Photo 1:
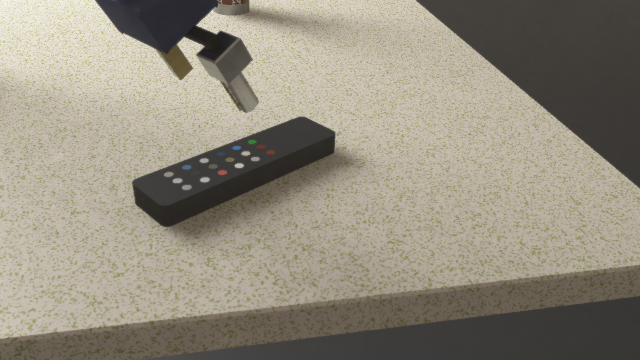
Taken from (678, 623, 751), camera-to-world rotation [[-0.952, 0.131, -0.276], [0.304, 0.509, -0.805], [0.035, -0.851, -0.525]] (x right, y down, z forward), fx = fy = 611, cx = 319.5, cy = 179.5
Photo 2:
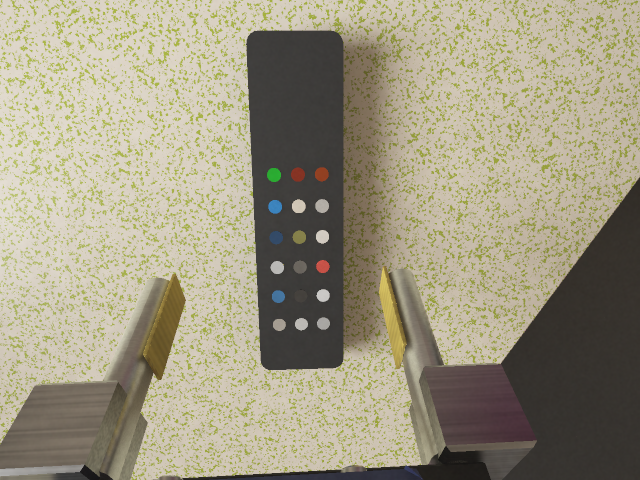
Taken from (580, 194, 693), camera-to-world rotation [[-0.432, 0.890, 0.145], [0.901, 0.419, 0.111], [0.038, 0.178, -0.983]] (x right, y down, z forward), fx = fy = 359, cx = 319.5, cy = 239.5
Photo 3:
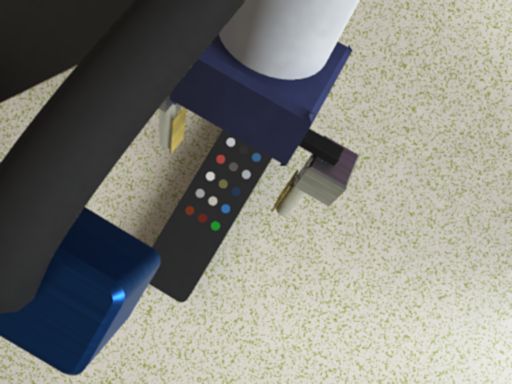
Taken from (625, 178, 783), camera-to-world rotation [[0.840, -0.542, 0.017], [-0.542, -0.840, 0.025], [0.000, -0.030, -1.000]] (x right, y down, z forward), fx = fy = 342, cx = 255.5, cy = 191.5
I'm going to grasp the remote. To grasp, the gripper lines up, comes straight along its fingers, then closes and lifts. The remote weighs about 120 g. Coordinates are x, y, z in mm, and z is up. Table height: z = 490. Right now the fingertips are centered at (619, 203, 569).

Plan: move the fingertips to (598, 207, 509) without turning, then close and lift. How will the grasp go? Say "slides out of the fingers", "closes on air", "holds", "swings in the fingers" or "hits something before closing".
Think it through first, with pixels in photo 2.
Open fingertips: (244, 219) and (382, 215)
Their height above the table: 19 mm
Way in: clear.
The fingers overlap it by 4 mm from their tips.
Width at the pads: 45 mm
Once gripped, the pads press on it head-on.
Weight: about 120 g
Center of mass: (299, 212)
The pads can hold that.
Answer: holds

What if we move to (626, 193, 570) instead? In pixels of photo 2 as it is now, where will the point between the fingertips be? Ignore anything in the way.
(247, 289)

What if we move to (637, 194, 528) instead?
(255, 283)
